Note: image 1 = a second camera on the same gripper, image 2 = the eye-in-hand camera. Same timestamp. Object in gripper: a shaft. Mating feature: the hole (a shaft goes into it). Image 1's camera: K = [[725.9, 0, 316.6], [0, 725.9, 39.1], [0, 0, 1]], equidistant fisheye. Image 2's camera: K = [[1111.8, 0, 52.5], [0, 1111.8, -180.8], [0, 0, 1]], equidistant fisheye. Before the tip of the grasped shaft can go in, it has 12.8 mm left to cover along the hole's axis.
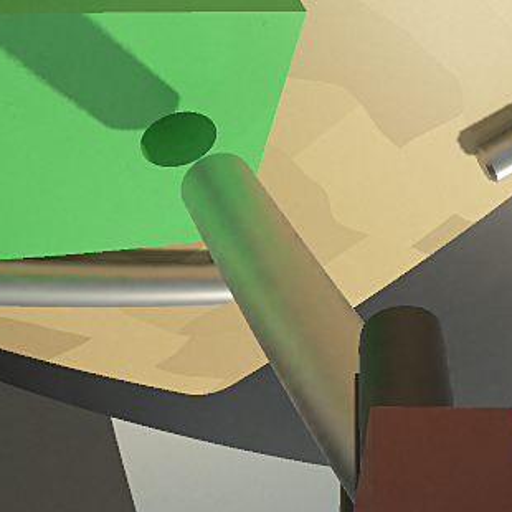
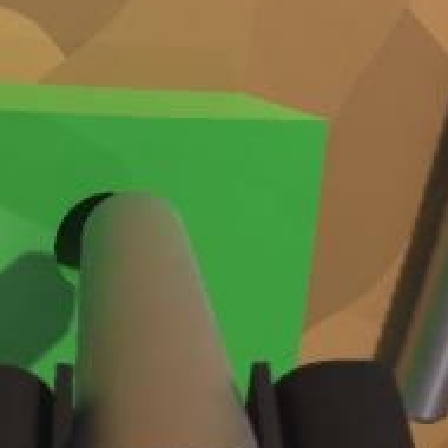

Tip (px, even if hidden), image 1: [214, 181]
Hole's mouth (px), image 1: [178, 140]
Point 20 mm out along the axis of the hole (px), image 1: [202, 211]
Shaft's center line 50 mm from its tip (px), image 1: [313, 338]
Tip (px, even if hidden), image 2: [133, 237]
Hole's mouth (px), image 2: [105, 243]
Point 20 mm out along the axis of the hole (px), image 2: [151, 279]
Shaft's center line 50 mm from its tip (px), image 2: [149, 353]
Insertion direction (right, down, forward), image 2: [-0.28, 0.09, 0.95]
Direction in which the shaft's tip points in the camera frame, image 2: [0.04, 0.12, 0.99]
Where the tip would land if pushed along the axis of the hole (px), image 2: [105, 216]
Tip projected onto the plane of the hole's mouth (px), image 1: [198, 137]
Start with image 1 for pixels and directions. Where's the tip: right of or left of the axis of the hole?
Right
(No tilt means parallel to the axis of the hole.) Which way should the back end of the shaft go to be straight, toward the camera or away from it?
Away from the camera, by 17.5°.
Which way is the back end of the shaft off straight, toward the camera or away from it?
Toward the camera, by 17.5°.
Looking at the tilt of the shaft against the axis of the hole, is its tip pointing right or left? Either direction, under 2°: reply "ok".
Left
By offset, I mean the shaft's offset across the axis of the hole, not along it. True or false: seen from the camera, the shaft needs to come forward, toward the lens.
True
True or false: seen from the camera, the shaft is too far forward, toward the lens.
False
